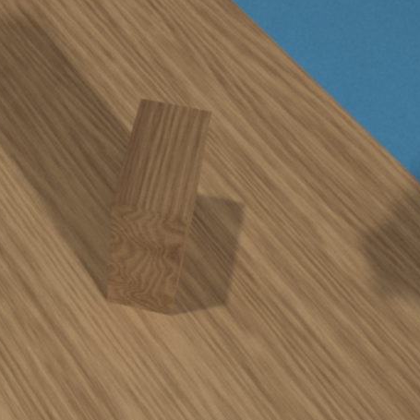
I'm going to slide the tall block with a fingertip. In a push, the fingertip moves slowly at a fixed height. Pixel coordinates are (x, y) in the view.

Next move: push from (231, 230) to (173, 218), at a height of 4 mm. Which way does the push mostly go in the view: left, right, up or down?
left

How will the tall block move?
It slides, and turns counterclockwise by about 20° (seen from above).
